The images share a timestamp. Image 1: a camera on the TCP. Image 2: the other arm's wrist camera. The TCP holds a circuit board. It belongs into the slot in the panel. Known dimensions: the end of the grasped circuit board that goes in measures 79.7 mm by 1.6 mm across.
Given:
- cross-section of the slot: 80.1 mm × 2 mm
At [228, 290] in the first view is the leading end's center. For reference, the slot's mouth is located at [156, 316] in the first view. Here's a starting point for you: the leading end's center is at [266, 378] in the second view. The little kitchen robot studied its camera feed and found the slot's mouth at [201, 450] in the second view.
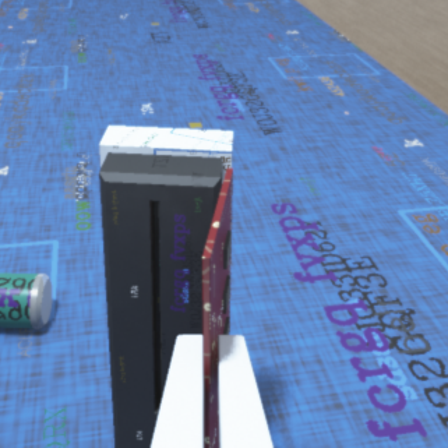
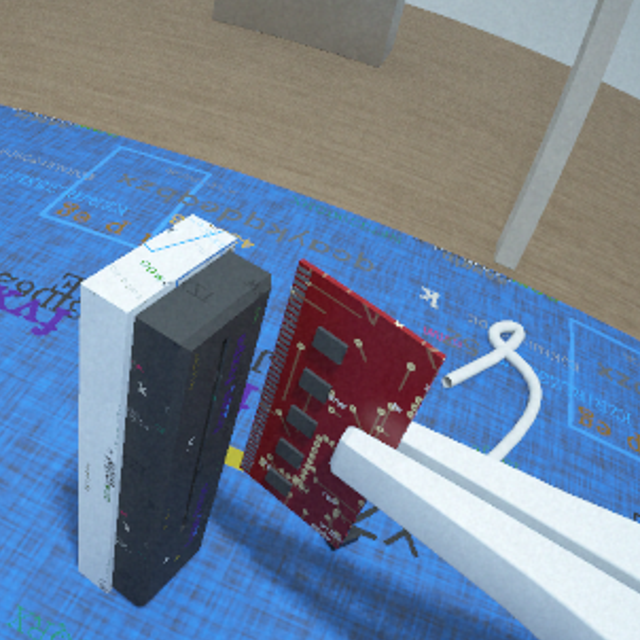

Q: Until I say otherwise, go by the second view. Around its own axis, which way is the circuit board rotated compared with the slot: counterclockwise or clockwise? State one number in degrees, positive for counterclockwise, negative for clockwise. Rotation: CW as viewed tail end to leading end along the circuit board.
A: 1
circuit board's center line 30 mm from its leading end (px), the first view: [212, 369]
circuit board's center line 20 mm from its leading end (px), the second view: [325, 423]

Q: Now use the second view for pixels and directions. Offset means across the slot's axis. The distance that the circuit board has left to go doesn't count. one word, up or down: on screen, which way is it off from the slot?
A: up

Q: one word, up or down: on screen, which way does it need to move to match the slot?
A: down
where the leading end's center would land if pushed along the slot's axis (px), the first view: [228, 283]
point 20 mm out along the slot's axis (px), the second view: [263, 493]
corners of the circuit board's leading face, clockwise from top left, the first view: [227, 173], [233, 174], [228, 388], [223, 388]
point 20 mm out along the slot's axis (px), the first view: [146, 366]
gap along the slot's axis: 3 mm
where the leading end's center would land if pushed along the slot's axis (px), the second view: [257, 372]

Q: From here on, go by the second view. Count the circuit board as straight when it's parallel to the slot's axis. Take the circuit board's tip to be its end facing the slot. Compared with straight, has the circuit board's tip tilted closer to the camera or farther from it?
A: Farther from the camera.

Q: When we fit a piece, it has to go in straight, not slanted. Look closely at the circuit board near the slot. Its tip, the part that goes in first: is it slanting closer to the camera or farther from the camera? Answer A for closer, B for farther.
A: B

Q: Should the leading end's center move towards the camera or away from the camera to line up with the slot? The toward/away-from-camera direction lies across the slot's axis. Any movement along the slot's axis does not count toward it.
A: towards

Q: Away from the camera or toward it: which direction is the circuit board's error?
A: Away from the camera.
